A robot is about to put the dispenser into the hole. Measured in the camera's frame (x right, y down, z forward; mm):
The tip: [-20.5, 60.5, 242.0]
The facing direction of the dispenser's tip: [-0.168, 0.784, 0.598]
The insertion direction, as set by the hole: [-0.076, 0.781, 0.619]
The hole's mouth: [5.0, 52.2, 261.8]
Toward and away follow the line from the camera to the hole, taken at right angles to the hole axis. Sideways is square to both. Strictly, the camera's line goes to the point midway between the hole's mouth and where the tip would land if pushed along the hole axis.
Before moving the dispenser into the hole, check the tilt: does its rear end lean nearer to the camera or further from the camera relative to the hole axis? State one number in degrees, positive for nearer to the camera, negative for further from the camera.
-1

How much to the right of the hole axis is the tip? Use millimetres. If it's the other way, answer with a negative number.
-24.8

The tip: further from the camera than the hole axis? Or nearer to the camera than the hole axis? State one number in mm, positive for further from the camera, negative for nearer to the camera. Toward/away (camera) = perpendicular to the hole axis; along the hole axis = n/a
-21.9

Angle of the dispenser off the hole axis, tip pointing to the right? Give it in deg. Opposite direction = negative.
-5
